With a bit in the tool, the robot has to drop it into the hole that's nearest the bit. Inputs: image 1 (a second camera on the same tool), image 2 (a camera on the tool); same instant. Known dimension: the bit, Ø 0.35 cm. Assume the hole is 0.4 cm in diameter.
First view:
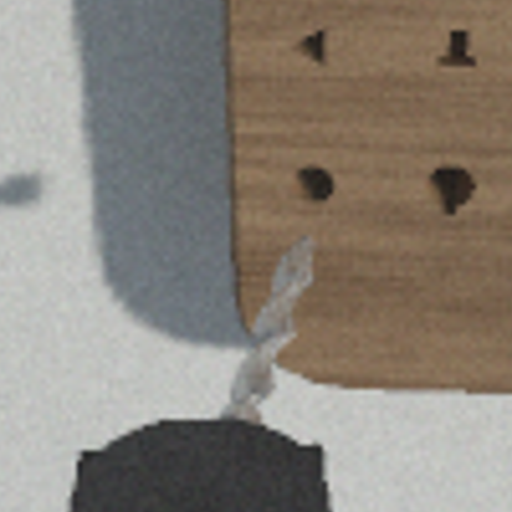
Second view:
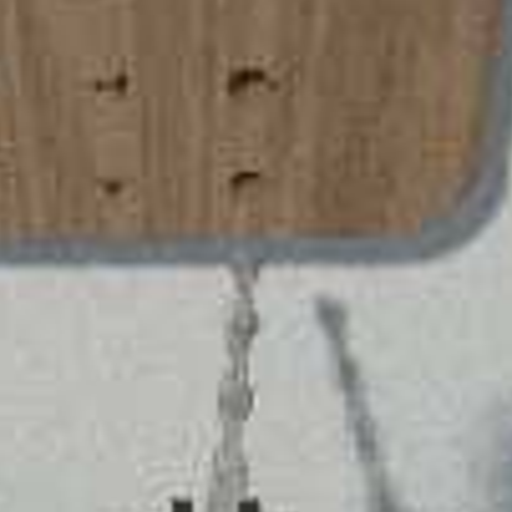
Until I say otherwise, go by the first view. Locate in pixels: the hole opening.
(313, 184)
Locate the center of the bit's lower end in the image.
(304, 251)
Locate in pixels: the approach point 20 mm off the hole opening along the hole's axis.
(299, 307)
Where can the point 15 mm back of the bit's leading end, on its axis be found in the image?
(272, 337)
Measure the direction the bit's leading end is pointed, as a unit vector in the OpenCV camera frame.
[0.22, -0.59, 0.77]
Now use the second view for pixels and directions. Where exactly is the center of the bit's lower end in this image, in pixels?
(249, 256)
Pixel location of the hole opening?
(248, 186)
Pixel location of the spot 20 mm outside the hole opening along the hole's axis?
(250, 314)
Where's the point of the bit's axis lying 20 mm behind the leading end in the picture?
(235, 413)
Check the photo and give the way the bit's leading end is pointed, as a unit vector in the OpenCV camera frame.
[0.08, -0.74, 0.67]
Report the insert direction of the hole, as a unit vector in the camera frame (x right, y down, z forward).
[0.00, -0.66, 0.76]
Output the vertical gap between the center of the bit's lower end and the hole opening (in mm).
11.2
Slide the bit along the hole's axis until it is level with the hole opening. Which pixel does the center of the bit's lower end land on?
(248, 186)
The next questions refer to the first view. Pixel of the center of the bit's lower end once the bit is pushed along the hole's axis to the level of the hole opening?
(312, 184)
